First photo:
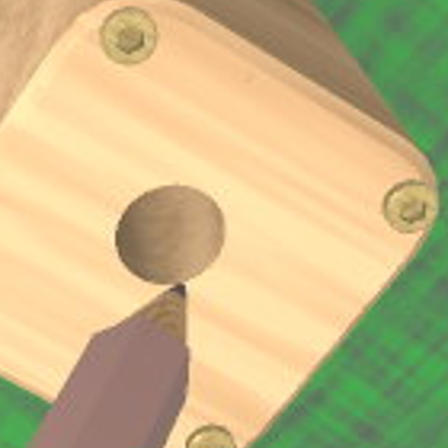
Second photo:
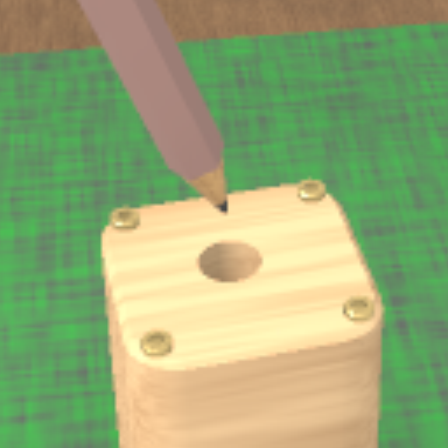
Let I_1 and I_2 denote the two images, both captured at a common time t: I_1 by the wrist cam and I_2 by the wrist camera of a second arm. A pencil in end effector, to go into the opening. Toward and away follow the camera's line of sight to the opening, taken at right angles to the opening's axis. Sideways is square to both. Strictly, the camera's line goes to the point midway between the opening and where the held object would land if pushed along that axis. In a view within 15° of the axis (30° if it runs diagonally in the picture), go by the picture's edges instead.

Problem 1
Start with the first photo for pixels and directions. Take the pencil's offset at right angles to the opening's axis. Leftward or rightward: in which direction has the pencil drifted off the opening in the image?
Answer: Leftward

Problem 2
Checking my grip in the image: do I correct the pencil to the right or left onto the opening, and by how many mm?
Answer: Right, 1 mm

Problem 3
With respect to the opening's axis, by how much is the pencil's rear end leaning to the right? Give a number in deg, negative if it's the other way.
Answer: -20

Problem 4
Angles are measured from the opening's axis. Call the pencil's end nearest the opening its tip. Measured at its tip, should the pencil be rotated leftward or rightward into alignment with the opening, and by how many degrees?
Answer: Leftward, 20°

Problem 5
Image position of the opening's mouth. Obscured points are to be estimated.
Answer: [170, 235]

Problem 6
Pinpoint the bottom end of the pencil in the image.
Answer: [181, 287]

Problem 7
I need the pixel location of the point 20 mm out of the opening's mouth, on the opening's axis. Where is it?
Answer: [200, 320]

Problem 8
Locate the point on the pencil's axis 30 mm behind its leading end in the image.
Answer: [106, 429]

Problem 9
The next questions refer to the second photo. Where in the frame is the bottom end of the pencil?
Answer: [225, 211]

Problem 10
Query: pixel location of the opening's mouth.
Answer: [229, 261]

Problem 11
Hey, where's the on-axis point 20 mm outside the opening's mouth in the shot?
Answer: [227, 177]

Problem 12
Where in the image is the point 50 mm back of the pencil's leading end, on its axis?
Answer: [136, 38]

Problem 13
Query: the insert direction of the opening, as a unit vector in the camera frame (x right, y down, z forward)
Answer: [-0.02, 0.81, 0.58]

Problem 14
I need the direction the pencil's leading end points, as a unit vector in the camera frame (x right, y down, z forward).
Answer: [0.22, 0.60, 0.77]

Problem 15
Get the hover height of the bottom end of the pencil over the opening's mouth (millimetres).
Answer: 12 mm

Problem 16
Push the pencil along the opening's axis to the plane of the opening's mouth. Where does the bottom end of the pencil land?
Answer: [227, 263]

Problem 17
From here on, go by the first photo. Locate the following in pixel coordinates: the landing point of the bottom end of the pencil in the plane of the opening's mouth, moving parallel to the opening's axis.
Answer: [163, 236]

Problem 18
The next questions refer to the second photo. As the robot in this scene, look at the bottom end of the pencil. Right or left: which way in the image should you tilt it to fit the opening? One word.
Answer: left
